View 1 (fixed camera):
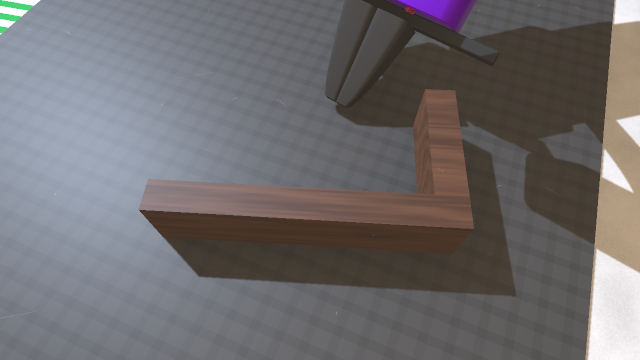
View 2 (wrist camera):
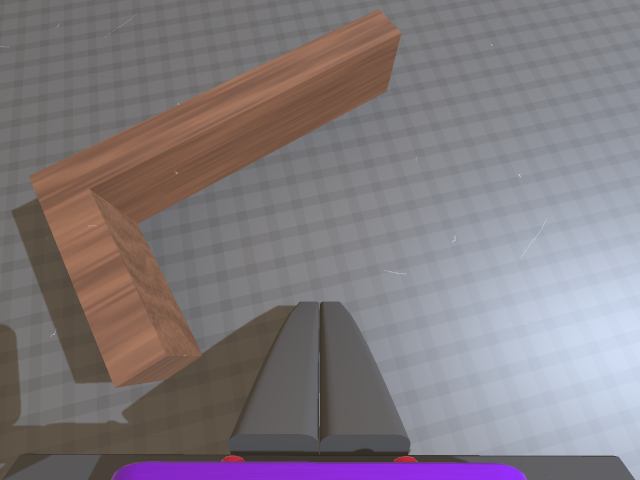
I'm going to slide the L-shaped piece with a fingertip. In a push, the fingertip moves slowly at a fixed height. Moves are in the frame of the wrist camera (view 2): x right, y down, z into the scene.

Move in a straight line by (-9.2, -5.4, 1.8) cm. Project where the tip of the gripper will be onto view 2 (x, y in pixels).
(100, 169)

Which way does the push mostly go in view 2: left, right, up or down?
left

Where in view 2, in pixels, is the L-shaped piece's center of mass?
(210, 169)

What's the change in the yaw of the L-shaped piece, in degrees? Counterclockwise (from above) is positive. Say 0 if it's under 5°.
-43
